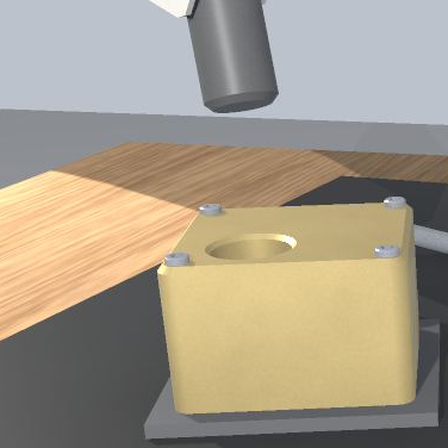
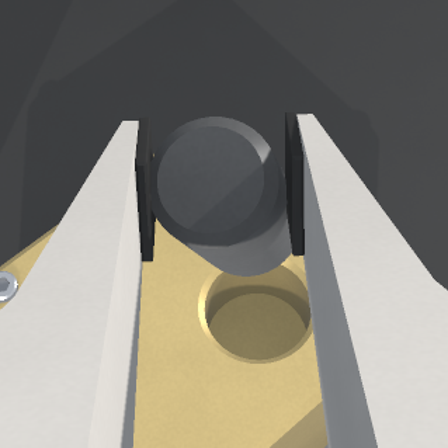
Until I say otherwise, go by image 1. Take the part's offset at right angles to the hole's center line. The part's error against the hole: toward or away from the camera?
Away

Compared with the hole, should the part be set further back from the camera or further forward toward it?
Further forward

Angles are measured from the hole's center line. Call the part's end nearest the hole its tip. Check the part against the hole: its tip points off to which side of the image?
Right

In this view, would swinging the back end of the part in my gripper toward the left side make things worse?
Yes

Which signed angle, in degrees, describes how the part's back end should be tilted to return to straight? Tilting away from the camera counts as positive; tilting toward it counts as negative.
-19°

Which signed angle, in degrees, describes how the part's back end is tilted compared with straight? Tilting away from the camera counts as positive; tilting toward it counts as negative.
+19°

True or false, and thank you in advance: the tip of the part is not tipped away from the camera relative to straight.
True

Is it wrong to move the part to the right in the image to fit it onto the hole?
Yes

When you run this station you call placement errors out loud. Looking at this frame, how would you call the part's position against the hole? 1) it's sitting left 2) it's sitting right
2
